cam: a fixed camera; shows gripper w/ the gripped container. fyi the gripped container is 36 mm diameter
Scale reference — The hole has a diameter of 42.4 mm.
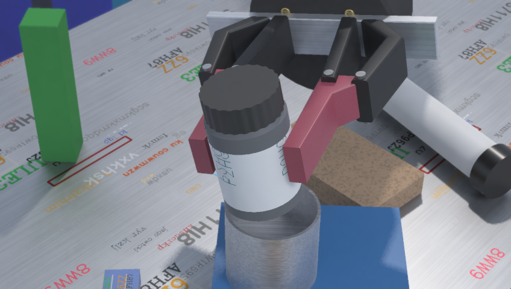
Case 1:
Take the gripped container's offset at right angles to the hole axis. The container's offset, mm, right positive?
-3.9 mm

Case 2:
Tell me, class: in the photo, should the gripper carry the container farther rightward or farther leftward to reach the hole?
It should carry it farther rightward.

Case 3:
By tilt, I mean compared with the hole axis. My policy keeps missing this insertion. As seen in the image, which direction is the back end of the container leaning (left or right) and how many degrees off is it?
Left, 10.6 degrees

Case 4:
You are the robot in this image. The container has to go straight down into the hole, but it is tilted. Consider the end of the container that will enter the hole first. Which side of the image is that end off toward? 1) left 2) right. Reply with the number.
2

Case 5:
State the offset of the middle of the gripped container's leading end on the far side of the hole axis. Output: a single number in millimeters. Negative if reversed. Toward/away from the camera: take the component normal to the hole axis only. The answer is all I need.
-9.1

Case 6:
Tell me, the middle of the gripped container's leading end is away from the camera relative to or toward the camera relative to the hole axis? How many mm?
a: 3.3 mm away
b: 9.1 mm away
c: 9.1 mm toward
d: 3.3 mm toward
c
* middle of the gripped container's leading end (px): (264, 197)
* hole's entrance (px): (272, 207)
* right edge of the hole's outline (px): (317, 208)
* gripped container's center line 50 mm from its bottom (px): (243, 107)
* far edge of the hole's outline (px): (272, 178)
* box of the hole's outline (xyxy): [227, 178, 317, 237]
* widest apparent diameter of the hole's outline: 90 px
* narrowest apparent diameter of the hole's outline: 59 px
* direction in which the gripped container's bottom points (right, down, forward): [0.18, 0.79, 0.58]
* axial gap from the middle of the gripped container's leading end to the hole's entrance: 13.6 mm
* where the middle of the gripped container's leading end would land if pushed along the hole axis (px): (264, 220)
